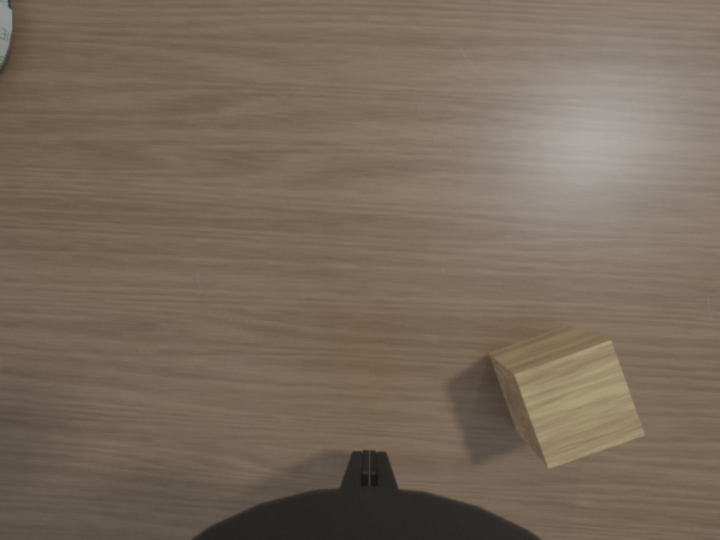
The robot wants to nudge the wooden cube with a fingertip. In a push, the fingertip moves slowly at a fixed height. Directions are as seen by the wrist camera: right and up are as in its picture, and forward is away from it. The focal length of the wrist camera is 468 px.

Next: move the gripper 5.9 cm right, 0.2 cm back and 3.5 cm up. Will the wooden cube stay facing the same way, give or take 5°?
No.

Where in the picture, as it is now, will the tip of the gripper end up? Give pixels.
(551, 366)

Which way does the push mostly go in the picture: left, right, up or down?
right
